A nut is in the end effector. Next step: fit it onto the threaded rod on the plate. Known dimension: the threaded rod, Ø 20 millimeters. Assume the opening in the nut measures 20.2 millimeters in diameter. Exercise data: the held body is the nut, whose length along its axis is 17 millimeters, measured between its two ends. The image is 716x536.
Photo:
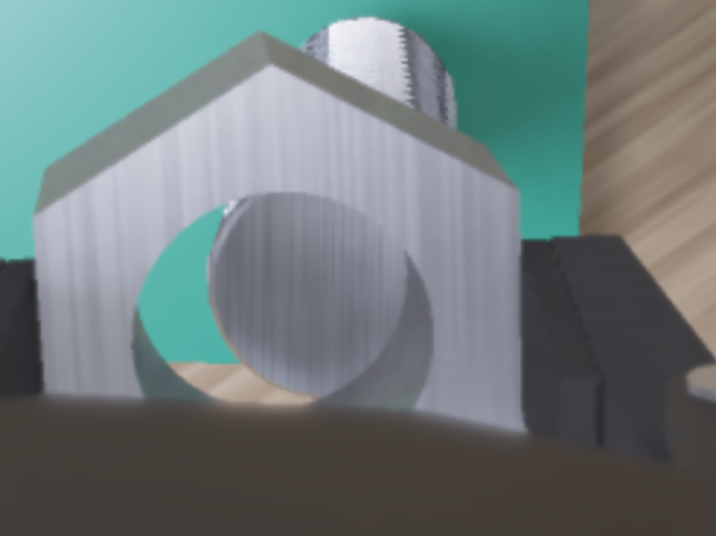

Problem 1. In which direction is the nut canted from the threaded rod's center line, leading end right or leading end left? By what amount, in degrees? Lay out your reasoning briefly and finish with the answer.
Leading end at x=271, y=277
10 mm back along its center line: x=278, y=312
If it were straight, that would be at x=258, y=318
The difference has a component of 17.2 px right
At about 14.34 px/mm, that's 17.2 / 14.34 = 1.2 mm
Its back end leans asin(1.2 / 10) = 7° that way, so its leading end points left
So: 7° left
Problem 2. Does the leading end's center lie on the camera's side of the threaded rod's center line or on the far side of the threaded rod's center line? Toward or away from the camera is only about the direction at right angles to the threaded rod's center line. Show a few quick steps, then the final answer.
Leading end at x=271, y=277, threaded rod at x=326, y=288
Gap along the axis ≈ 12.9 mm
Pushed straight on, it lands at x=284, y=231
Its miss has a component of 45.0 px towards the camera
Scale that way ≈ 12.02 px/mm
Offset = 45.0 / 12.02 = 3.7 mm
So: Camera's side
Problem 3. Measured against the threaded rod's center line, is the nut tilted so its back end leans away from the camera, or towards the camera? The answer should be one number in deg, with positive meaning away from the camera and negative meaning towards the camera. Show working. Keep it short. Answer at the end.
Leading end at x=271, y=277
10 mm back along its center line: x=278, y=312
If it were straight, that would be at x=258, y=318
The difference has a component of 9.6 px towards the camera
At about 13.65 px/mm, that's 9.6 / 13.65 = 0.7 mm
Its back end leans asin(0.7 / 10) = 4° that way, so its leading end points away from the camera
So: -4
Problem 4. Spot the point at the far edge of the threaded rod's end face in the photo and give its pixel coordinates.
x=299, y=391
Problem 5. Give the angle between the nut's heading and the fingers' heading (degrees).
4
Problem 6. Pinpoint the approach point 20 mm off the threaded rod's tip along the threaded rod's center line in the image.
x=309, y=369
